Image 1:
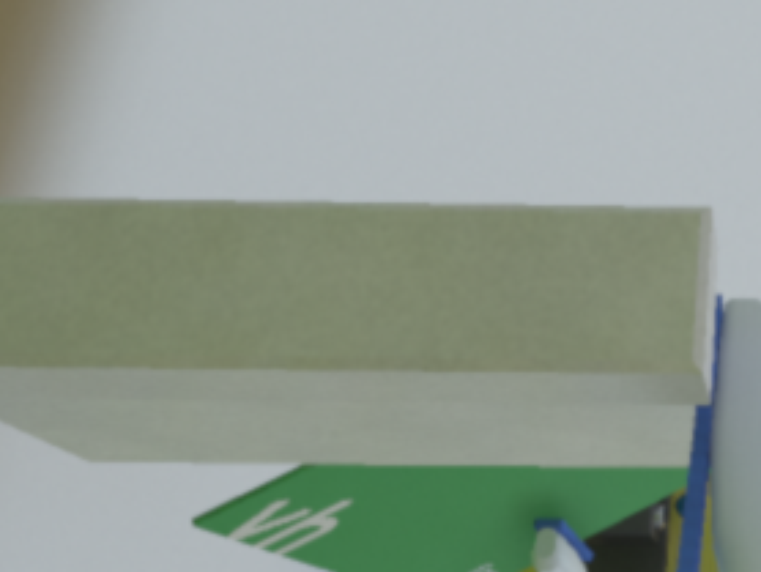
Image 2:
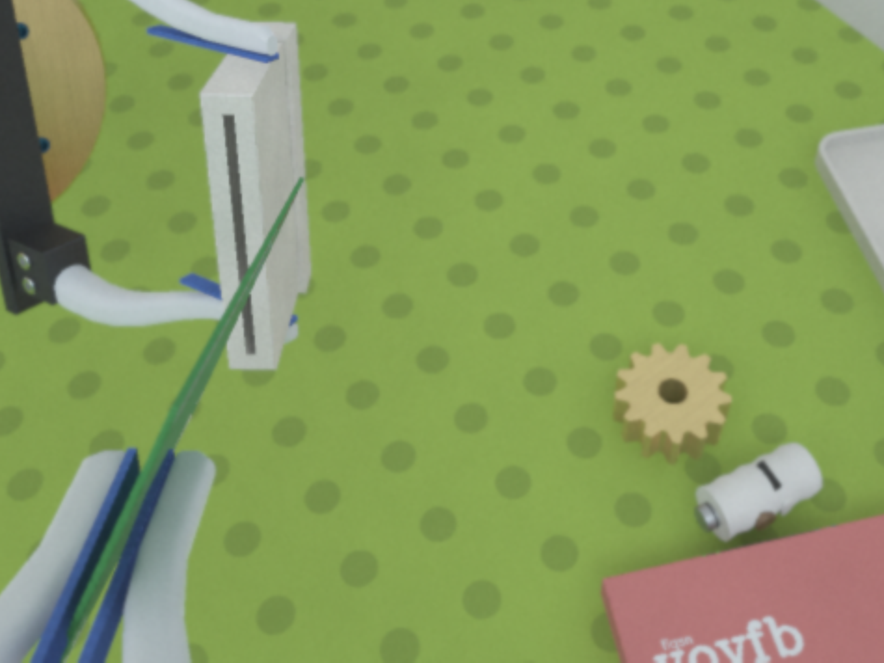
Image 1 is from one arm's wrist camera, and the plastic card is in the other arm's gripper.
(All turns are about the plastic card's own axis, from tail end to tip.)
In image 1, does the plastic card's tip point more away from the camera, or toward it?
toward
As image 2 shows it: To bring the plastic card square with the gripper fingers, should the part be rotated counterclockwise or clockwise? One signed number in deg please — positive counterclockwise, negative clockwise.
+26
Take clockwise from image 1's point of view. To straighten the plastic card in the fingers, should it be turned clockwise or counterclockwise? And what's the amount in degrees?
clockwise, 26°
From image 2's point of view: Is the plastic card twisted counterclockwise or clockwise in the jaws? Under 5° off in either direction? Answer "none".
clockwise
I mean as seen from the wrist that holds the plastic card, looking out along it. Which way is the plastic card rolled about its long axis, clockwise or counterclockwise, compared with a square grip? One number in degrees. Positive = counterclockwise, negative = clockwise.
-26
